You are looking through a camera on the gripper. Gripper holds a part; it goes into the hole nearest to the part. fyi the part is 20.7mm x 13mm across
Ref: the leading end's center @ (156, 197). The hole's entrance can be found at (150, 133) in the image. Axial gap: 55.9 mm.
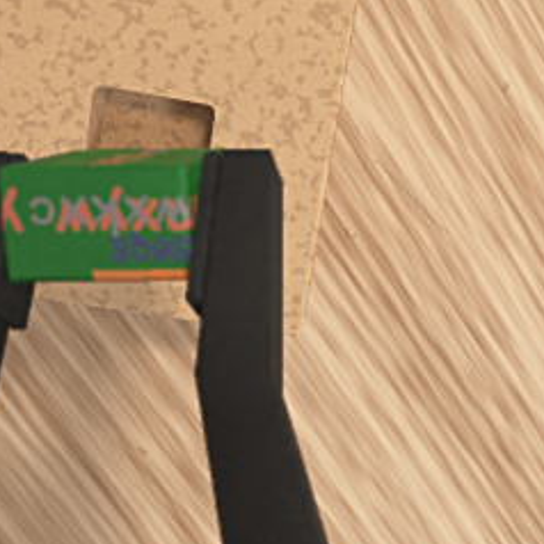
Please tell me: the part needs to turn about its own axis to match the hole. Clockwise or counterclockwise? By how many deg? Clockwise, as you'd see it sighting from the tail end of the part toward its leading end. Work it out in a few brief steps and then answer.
Across its leading end, its midline runs from (153, 153) to (159, 241)
Matched to the hole, that would run from (162, 154) to (150, 240)
So it's rolled about 11° counterclockwise
Final answer: clockwise, 11°
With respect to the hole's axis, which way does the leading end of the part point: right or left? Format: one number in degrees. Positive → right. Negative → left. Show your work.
Leading end at (156, 197)
20 mm back along its center line: (98, 223)
If it were straight, that would be at (119, 225)
The difference has a component of 21.1 px left
At about 9.35 px/mm, that's 21.1 / 9.35 = 2.3 mm
Its tail end leans asin(2.3 / 20) = 7° that way, so its leading end points right
Final answer: 7
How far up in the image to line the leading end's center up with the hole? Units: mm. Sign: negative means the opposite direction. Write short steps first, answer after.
Leading end at (156, 197), hole at (150, 133)
Gap along the axis ≈ 55.9 mm
Pushed straight in, it lands at (217, 151)
Its miss has a component of 18.5 px down in the image
Scale that way ≈ 5.35 px/mm
Offset = 18.5 / 5.35 = 3.5 mm
Final answer: 3.5
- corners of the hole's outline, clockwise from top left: (93, 83), (216, 105), (205, 182), (84, 161)
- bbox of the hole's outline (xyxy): [84, 83, 216, 182]
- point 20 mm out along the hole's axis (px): (124, 144)
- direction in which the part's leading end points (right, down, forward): [0.01, -0.16, 0.99]
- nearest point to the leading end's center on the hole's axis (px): (58, 172)
